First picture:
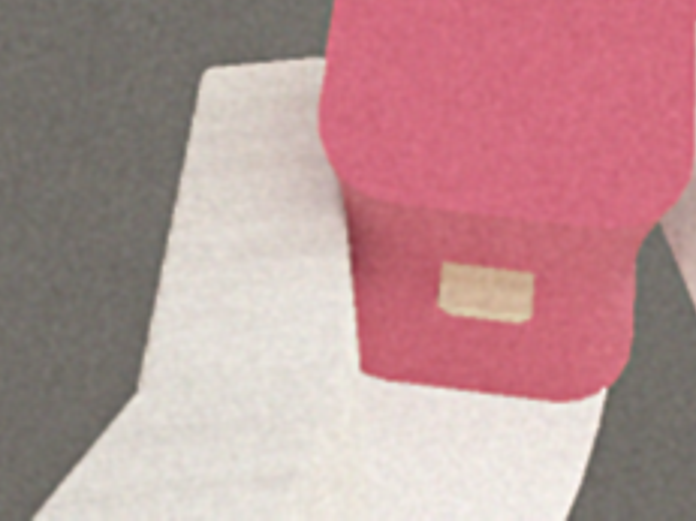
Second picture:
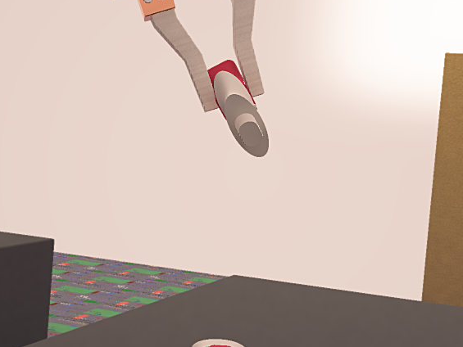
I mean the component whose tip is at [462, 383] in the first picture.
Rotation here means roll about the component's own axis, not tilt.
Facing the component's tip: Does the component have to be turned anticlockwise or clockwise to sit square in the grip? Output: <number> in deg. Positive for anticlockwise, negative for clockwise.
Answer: -12.9

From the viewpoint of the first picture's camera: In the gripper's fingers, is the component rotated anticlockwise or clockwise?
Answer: Clockwise
